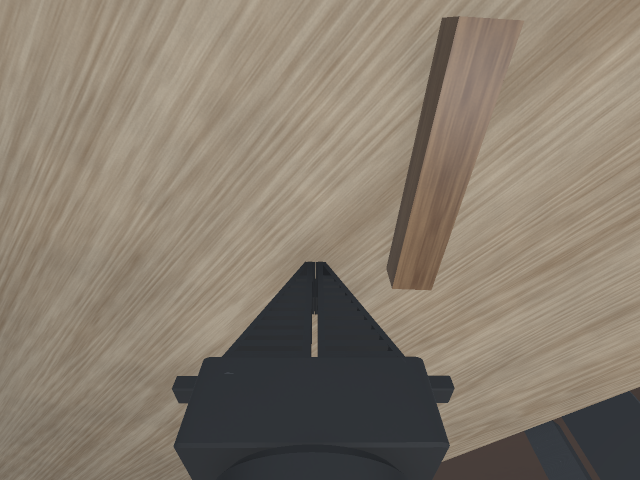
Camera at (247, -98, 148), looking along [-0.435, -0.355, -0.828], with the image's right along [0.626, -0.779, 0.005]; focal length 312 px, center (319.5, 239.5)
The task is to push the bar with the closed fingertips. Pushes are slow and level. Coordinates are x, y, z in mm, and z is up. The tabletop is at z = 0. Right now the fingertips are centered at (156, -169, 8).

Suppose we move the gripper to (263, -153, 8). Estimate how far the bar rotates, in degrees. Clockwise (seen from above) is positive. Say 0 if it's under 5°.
12

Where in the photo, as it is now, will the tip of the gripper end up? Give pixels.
(447, 93)

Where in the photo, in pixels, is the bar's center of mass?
(435, 179)

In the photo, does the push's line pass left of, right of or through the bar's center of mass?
Left of it
